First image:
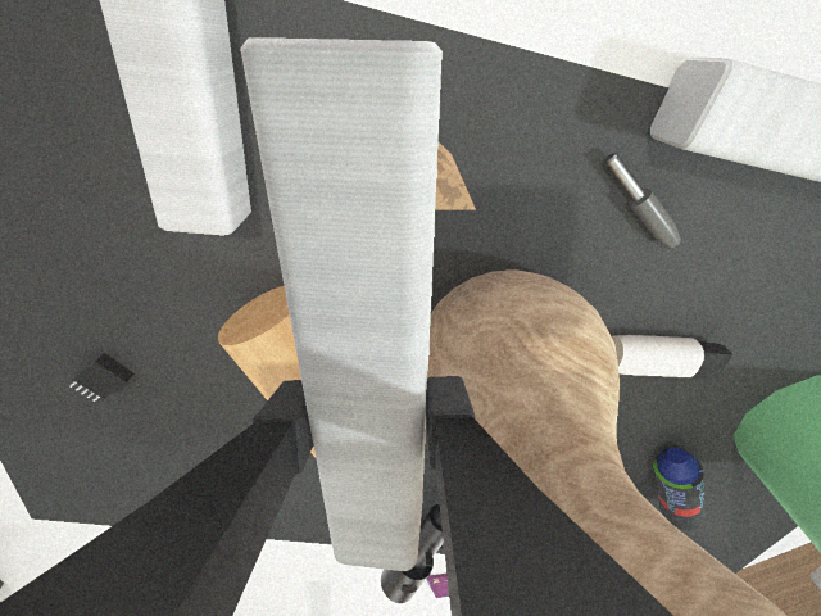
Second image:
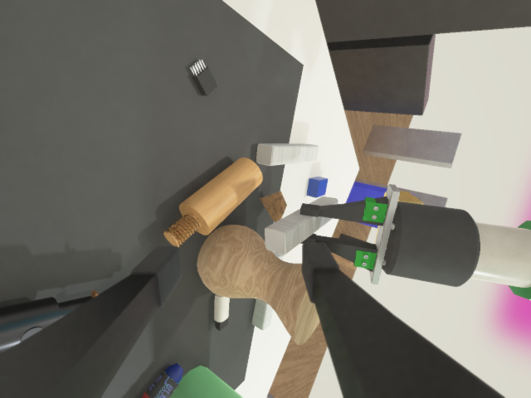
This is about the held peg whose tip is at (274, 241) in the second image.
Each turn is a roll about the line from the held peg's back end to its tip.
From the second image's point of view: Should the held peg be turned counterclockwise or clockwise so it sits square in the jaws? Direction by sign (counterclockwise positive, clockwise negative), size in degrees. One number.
-7

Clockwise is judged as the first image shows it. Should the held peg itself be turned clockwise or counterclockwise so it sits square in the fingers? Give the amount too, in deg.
counterclockwise, 7°

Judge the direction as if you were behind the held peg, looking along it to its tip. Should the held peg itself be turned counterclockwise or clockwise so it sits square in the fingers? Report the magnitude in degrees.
counterclockwise, 7°

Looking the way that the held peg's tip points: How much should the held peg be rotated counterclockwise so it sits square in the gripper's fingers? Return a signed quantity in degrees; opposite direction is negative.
7
